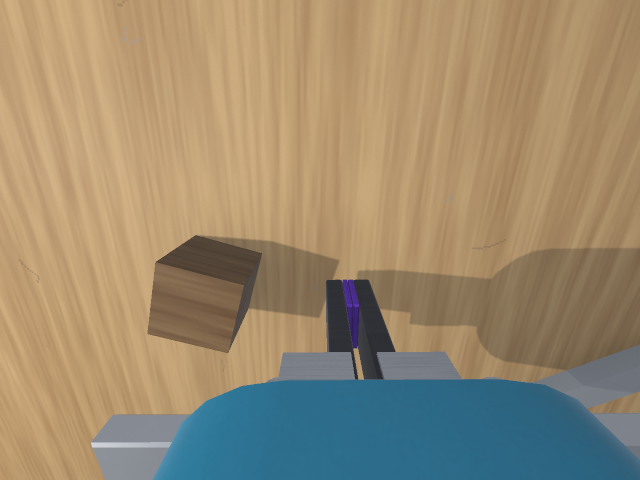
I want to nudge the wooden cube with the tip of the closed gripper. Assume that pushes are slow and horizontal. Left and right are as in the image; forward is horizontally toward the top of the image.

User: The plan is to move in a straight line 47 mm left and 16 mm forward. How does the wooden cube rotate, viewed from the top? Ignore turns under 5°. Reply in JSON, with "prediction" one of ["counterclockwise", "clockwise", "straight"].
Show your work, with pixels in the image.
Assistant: The push goes from (347, 298) to (221, 259).
In the image, it goes mostly left.
The center of mass is at (210, 289). Projected to the push's height, it's at (213, 286).
The push's line passes above the center of mass.
Pushing left, above the center of mass, turns it counterclockwise.
Answer: {"prediction": "counterclockwise"}

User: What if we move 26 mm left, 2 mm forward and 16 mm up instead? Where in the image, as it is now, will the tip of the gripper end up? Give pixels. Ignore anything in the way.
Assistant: (273, 318)

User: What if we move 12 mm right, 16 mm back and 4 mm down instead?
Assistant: (374, 328)

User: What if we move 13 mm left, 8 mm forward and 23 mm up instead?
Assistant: (310, 315)
